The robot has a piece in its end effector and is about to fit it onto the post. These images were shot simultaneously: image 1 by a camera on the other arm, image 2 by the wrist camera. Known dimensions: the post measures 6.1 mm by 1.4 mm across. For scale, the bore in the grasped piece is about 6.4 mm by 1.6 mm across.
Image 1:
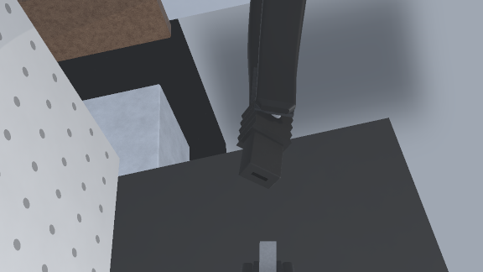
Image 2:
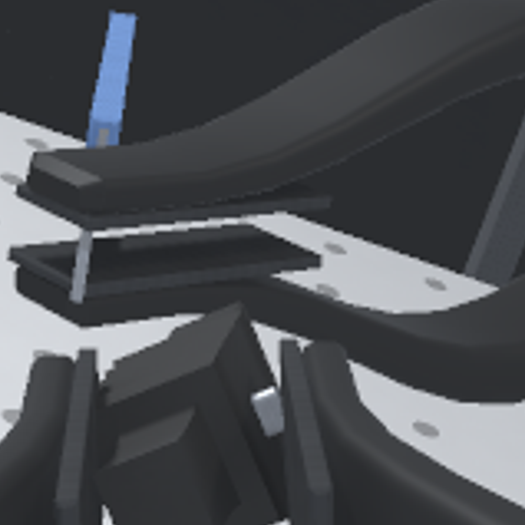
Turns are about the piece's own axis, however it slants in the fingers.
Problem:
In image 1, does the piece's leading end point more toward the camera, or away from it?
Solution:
Toward

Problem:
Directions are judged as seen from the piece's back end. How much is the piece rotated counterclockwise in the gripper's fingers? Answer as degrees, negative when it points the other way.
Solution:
21
